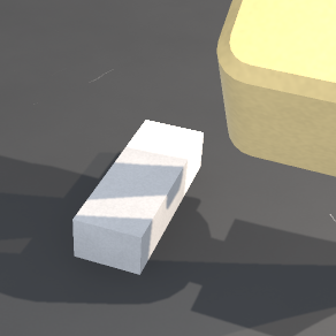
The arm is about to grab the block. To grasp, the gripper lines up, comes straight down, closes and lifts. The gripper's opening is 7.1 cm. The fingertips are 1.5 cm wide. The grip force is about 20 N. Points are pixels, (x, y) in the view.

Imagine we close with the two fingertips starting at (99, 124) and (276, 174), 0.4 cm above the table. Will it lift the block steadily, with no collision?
Yes
